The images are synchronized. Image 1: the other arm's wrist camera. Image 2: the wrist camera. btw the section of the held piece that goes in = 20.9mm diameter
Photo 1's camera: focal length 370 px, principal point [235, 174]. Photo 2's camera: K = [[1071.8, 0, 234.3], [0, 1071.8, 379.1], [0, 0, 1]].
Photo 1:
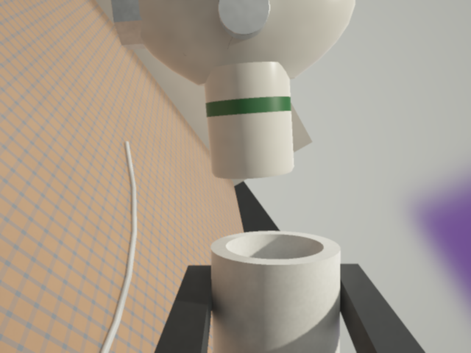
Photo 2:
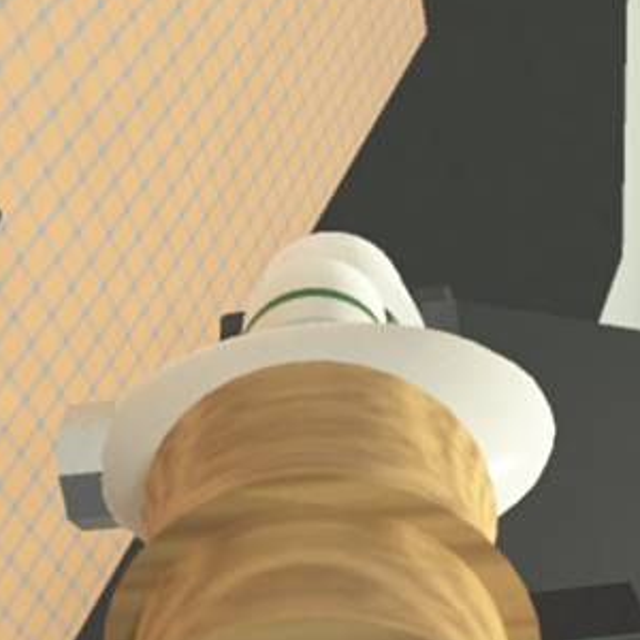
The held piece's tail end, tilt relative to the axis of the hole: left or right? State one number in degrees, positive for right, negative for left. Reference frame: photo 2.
-4
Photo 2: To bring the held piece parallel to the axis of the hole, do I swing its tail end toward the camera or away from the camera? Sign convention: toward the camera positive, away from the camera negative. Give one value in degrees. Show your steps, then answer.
If it were straight, the held piece would be seen about 16° from end-on
It's seen about 21° from end-on
Its tail end leans 21 - 16 = 5° away from the camera, so its tip points toward the camera
Answer: +5
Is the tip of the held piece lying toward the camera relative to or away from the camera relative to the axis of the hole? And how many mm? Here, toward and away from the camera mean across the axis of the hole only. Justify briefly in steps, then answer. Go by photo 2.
Photo 2: tip at [314, 321], hole at [342, 357]
Photo 1: tip at [252, 172], hole at [274, 245]
Let g be the gap along the axis, d the offset away from photo 2's camera, and s the offset to the right in photo 2
s ≈ -3.1 mm
In photo 2 it looks -6.2 mm out along the axis: 0.32 g + 0.95 d + 0.03 s = -6.2
In photo 1 it looks 18.2 mm out along the axis: 0.97 g - 0.25 d + 0.05 s = 18.2
Solving: g = 15.9 mm, d = -11.8 mm
Answer: 11.8 mm toward
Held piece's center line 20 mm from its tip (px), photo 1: [247, 92]
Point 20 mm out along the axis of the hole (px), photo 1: [273, 156]
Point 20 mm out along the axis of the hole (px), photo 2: [353, 398]
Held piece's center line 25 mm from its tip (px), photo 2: [315, 391]
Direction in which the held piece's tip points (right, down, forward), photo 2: [0.06, -0.41, 0.91]
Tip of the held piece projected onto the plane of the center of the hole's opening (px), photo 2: [308, 295]
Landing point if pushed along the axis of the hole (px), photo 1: [253, 233]
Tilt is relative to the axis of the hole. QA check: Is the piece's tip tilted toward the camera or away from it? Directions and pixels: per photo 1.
The tip is tilted 5° away from the camera.
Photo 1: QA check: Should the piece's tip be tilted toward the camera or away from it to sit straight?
The tip should be tilted 5° toward the camera.
